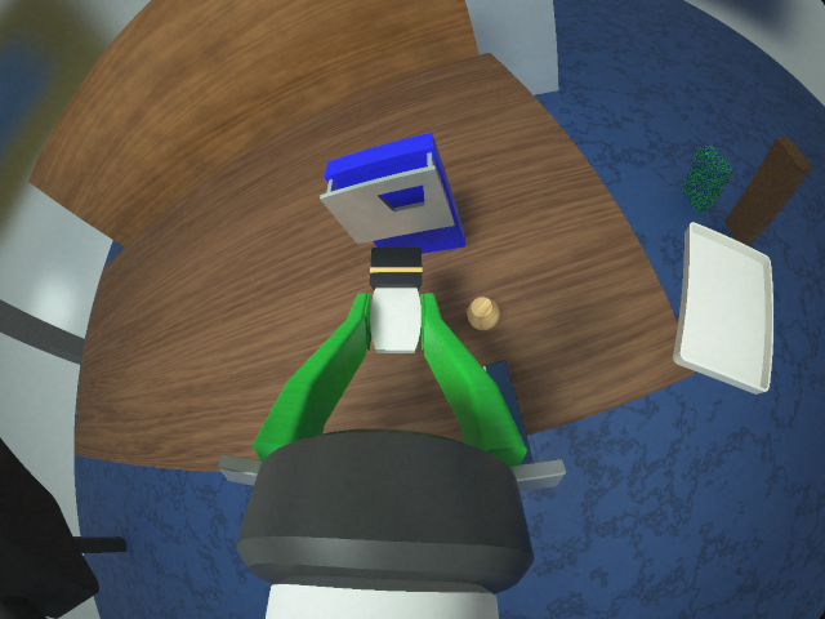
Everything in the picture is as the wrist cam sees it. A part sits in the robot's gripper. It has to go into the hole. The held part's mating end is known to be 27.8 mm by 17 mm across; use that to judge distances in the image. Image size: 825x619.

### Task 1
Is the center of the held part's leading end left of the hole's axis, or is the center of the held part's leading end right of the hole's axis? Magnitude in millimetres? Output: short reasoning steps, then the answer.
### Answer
Leading end at (396, 254), hole at (404, 199)
Gap along the axis ≈ 41.9 mm
Pushed straight in, it lands at (397, 200)
Its miss has a component of 6.6 px left
Scale that way ≈ 1.54 px/mm
Offset = 6.6 / 1.54 = 4.3 mm
=> 4.3 mm left
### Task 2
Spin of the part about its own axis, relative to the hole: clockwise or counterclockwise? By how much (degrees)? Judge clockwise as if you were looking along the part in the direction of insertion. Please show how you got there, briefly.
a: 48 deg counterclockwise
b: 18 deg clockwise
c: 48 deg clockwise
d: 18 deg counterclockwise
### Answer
Across its leading end, its midline runs from (374, 255) to (419, 255)
Matched to the hole, that would run from (376, 258) to (418, 251)
So it's rolled about 18° clockwise
=> b
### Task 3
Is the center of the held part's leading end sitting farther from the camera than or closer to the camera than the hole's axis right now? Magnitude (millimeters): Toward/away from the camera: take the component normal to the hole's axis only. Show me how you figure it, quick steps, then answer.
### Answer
Leading end at (396, 254), hole at (404, 199)
Gap along the axis ≈ 41.9 mm
Pushed straight in, it lands at (397, 200)
Its miss has a component of 1.3 px farther from the camera
Scale that way ≈ 1.01 px/mm
Offset = 1.3 / 1.01 = 1.3 mm
=> 1.3 mm farther
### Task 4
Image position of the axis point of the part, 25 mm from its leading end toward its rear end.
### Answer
(396, 293)
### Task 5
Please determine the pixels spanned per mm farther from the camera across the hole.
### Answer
1.0
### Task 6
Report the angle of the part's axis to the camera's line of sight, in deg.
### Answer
58
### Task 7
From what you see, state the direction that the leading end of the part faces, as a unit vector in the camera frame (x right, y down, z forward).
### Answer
[0.00, -0.92, 0.38]
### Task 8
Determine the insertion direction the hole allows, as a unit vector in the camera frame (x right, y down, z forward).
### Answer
[0.00, -0.92, 0.38]
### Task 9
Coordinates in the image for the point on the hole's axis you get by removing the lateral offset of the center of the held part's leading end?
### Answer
(404, 253)
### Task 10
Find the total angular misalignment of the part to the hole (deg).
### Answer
0
